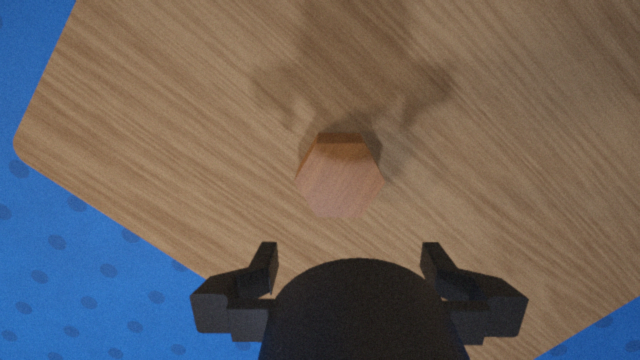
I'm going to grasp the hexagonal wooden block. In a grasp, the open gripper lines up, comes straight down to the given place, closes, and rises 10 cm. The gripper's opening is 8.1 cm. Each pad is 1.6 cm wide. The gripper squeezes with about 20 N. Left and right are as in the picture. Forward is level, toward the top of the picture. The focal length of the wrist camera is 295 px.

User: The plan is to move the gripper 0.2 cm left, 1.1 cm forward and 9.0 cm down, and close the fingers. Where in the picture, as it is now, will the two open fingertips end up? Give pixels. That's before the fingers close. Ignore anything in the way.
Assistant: [292, 179] and [389, 178]

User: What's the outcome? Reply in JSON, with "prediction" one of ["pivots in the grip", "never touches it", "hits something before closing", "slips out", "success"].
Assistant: {"prediction": "success"}
